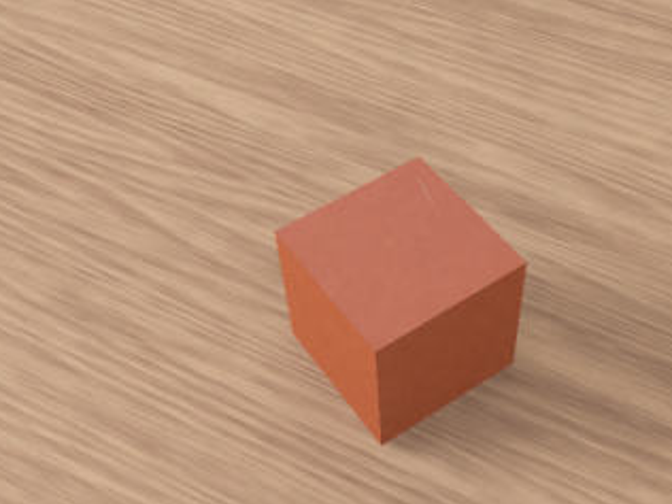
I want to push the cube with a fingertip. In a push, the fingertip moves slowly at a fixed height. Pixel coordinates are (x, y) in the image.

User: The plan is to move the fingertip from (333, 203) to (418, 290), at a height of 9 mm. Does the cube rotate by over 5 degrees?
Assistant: Yes.
